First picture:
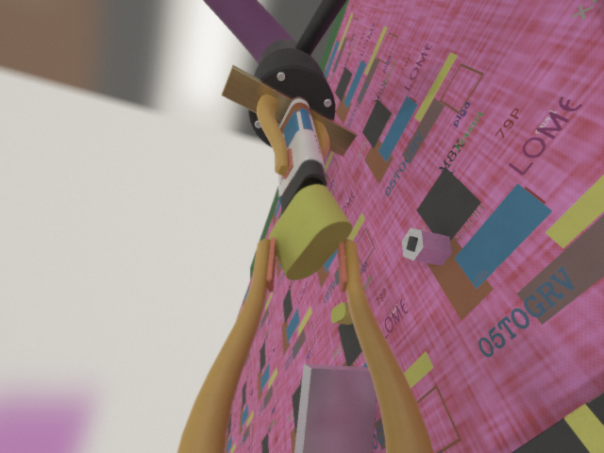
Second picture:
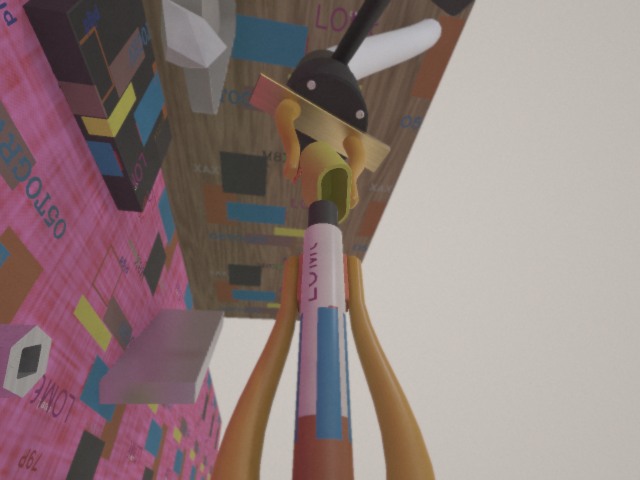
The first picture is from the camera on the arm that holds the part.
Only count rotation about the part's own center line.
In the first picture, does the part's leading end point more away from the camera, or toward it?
Away
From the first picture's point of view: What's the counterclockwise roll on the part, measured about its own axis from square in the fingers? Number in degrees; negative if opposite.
-33
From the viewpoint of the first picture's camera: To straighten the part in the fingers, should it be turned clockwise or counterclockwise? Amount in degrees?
33° counterclockwise
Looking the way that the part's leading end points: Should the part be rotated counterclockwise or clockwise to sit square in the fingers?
Counterclockwise
